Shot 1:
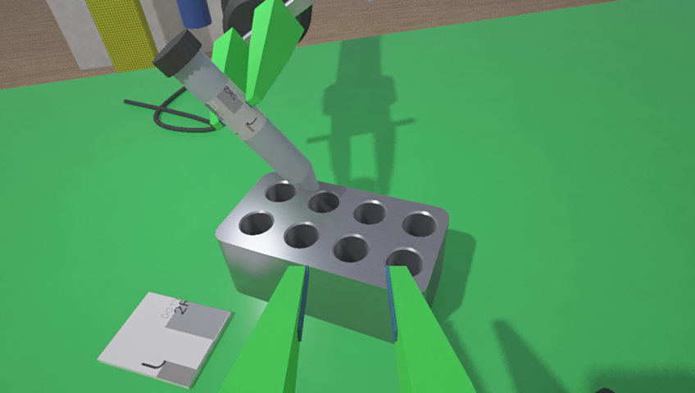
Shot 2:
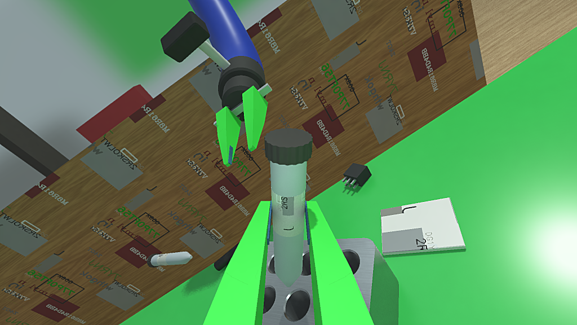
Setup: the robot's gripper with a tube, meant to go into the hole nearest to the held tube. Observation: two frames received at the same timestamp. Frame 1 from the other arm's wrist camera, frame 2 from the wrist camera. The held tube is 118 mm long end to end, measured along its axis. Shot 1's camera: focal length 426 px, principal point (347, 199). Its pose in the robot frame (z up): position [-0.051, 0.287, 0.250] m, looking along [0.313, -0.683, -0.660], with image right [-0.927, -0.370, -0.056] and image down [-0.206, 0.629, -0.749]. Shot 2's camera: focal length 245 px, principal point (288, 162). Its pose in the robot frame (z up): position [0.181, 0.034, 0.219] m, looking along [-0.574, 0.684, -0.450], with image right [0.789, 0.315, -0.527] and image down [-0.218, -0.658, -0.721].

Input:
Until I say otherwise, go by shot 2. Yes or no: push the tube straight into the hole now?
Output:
No. Tilt the tube's rear end 25 deg toward the bottom of the picture and 21 deg to the far side, pivoting on its tip. Shift the tube 6.5 mm toward the bottom of the picture and 2.5 mm to the near side. Then push it straight in.

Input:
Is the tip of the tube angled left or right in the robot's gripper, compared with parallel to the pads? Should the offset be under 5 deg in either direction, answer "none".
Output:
none
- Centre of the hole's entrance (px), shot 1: (323, 201)
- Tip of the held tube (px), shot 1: (316, 188)
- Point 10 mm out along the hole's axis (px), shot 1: (322, 190)
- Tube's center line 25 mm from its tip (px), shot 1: (291, 164)
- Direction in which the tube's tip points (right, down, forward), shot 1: [0.57, 0.58, 0.57]
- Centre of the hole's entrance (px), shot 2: (296, 304)
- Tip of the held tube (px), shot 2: (288, 284)
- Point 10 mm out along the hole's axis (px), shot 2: (289, 297)
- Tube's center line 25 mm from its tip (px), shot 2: (288, 261)
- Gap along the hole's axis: 16.8 mm
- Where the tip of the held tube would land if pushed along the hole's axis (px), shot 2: (299, 294)
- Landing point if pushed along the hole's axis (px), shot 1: (318, 207)
